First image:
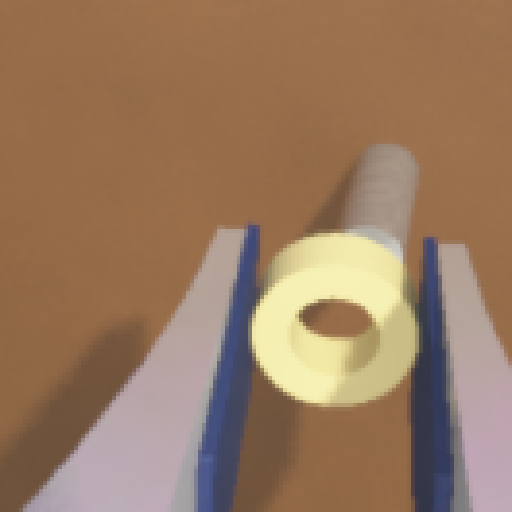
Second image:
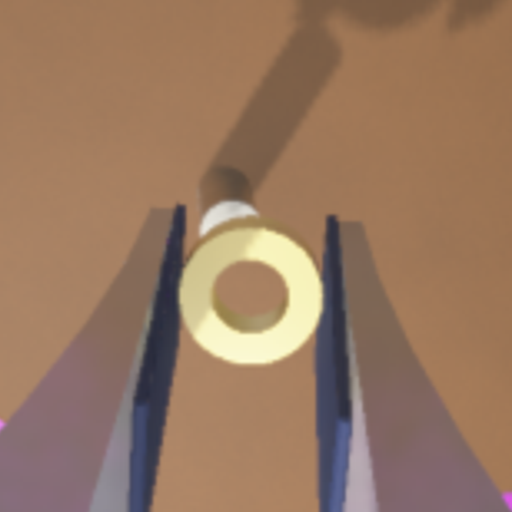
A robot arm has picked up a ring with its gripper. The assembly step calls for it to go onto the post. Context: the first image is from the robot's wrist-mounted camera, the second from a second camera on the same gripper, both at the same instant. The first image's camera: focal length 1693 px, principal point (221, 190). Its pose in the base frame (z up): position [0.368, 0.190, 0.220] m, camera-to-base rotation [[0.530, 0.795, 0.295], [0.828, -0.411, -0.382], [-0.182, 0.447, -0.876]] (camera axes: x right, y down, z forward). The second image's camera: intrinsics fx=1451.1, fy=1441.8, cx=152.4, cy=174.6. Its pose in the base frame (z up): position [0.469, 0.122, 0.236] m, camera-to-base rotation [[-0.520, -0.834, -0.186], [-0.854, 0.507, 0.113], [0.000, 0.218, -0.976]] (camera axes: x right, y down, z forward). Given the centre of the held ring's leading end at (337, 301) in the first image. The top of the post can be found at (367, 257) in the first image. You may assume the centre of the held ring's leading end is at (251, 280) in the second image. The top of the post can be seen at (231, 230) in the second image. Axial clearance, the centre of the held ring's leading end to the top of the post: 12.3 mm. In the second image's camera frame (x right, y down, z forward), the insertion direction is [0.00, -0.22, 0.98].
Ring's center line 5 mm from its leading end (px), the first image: (334, 331)
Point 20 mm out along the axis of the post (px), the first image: (342, 369)
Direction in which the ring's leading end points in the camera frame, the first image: [0.10, -0.45, 0.89]
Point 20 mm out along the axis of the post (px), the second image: (242, 281)
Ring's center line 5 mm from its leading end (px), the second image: (250, 294)
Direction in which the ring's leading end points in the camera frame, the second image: [0.09, -0.21, 0.97]
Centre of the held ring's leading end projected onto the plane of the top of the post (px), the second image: (244, 248)
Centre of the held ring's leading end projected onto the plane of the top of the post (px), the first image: (352, 237)
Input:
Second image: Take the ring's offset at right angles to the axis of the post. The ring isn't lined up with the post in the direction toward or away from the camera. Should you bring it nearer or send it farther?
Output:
Nearer
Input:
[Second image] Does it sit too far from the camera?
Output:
Yes.
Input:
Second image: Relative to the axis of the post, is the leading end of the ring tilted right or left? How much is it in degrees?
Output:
5 degrees right
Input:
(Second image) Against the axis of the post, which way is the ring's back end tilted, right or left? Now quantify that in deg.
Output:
5 degrees left
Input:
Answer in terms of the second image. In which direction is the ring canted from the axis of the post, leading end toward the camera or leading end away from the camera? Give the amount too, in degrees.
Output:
1 degree away
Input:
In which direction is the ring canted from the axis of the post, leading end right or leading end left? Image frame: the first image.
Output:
Left
